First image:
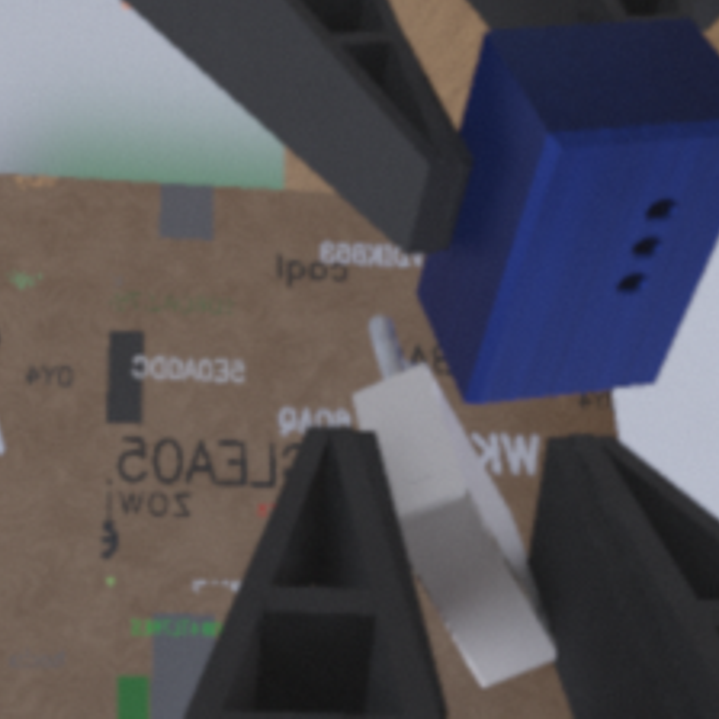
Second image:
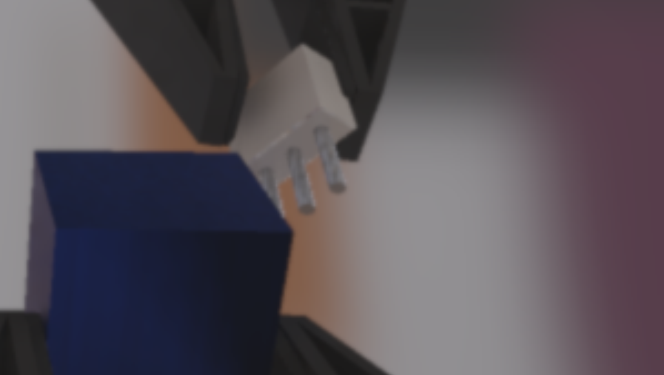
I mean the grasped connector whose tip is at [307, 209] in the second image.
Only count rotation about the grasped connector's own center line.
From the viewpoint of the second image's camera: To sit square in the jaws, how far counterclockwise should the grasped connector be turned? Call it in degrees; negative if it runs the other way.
31
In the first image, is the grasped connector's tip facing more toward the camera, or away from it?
away
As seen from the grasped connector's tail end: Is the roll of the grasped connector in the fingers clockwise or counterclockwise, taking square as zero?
counterclockwise
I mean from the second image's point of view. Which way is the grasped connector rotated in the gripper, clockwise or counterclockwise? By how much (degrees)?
31° clockwise
